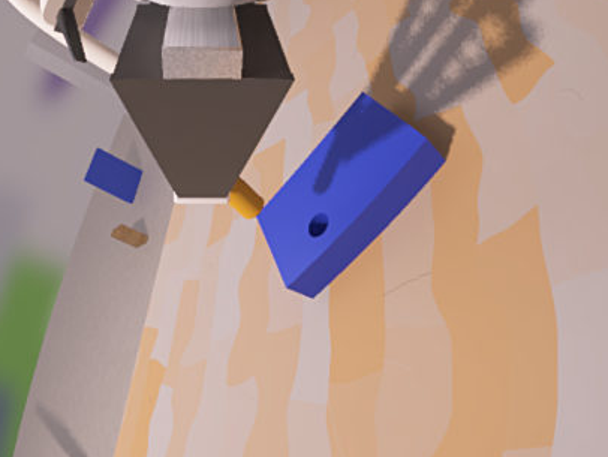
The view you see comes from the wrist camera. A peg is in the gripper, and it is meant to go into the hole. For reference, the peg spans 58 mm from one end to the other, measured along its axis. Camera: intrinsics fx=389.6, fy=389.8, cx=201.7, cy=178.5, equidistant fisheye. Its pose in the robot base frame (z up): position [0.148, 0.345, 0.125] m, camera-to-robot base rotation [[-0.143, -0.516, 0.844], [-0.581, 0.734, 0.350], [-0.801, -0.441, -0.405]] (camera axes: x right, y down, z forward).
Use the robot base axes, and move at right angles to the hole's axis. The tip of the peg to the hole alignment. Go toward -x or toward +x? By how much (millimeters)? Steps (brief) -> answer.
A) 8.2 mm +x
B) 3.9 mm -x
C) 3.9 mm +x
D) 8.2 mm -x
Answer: Move toward the bottom of the picture ≈ -7.0 mm, along [-0.36, 0.93, 0.00]
Move further from the camera ≈ -6.9 mm, along [0.93, 0.36, 0.00]
x: -7.0 × -0.36 + -6.9 × 0.93 = -3.9 mm
Answer: B
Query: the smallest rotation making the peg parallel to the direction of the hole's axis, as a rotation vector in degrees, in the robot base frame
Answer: [-11, -4, 0]
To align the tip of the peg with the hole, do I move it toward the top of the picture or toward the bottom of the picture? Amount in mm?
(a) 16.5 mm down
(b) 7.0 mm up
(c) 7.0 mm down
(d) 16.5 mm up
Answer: b
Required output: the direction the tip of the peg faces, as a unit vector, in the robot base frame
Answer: [-0.07, 0.19, -0.98]
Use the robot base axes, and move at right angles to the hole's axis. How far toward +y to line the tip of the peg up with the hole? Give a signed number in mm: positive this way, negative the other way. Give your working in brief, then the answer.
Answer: Move toward the bottom of the picture ≈ -7.0 mm, along [-0.36, 0.93, 0.00]
Move further from the camera ≈ -6.9 mm, along [0.93, 0.36, 0.00]
y: -7.0 × 0.93 + -6.9 × 0.36 = -9.0 mm
Answer: -9.0
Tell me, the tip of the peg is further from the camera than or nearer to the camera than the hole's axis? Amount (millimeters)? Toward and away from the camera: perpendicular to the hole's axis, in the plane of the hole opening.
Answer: 6.9 mm further
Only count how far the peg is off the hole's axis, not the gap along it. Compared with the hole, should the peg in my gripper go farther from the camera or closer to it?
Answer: It should go closer to the camera.
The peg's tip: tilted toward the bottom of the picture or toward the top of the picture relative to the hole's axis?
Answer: Down
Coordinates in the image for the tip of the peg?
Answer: (255, 209)
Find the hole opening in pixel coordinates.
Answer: (318, 225)
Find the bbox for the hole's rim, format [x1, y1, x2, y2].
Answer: [308, 212, 328, 237]
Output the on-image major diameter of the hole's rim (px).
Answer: 27
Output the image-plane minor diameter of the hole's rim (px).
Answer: 18
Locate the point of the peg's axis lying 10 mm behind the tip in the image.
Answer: (238, 194)
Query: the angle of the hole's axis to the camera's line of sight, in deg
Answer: 48
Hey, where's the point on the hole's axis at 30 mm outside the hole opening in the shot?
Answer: (265, 193)
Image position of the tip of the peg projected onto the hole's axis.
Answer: (273, 198)
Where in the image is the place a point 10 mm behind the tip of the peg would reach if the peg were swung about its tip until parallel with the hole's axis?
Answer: (235, 198)
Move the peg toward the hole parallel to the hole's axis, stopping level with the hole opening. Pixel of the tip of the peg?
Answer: (300, 234)
